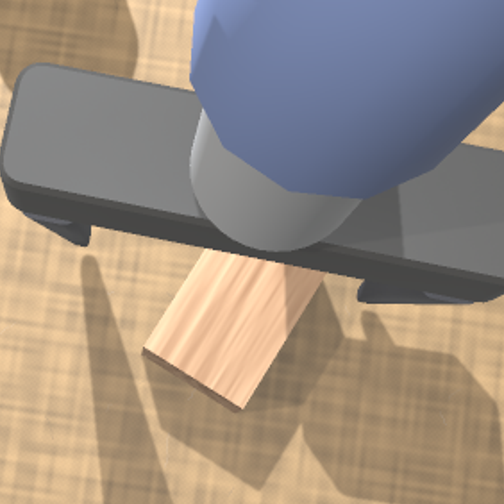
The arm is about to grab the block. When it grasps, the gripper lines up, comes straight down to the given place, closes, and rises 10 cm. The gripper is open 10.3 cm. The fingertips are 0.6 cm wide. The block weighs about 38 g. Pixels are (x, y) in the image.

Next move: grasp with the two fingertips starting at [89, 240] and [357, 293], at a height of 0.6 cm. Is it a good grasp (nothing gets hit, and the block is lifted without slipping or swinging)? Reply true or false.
true
